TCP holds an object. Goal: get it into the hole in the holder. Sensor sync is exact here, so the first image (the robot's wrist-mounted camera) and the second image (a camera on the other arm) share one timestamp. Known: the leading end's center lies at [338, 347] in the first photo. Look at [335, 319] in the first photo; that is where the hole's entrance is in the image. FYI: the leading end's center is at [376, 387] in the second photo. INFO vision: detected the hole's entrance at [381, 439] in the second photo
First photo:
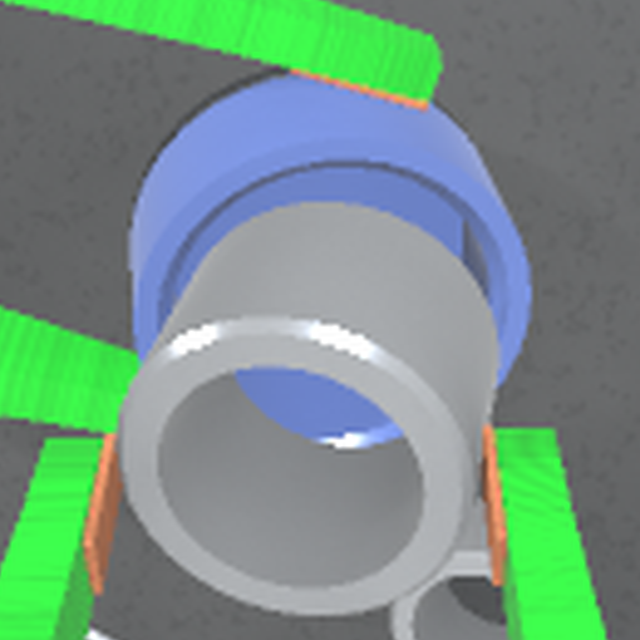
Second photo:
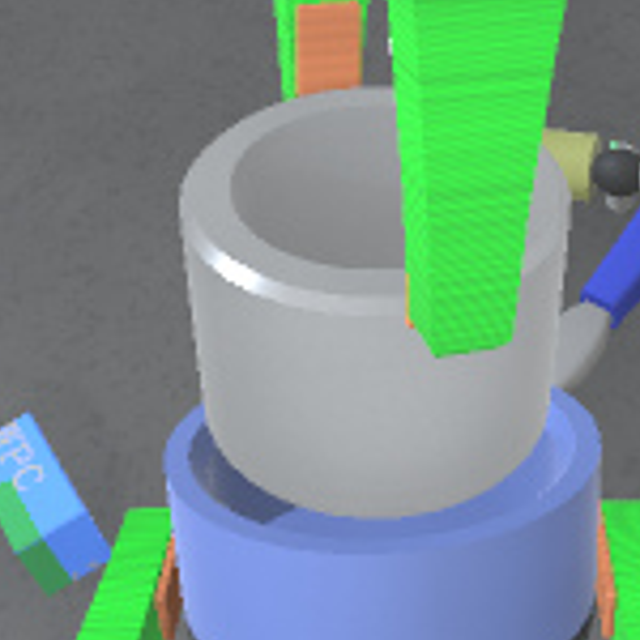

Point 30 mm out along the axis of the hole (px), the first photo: [373, 468]
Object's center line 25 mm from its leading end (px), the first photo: [294, 466]
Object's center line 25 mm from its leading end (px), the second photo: [375, 205]
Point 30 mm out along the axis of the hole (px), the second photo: [370, 187]
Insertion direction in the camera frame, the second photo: [0.01, 0.94, 0.35]
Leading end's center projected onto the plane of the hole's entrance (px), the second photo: [379, 441]
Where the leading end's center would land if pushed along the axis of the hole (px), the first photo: [331, 316]
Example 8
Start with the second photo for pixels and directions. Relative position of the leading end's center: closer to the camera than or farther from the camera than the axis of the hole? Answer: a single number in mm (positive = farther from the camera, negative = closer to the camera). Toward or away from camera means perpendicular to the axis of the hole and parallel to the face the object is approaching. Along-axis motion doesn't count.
-0.6
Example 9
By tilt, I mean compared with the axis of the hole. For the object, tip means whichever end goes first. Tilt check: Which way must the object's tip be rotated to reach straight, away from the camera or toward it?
The tip must be rotated 19° toward the camera.
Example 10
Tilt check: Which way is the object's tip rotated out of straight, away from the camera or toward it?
The tip is rotated 19° away from the camera.
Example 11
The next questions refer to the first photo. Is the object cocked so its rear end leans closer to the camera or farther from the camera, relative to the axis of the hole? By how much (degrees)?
Closer, 7°
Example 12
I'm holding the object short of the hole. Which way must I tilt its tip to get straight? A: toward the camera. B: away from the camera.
A
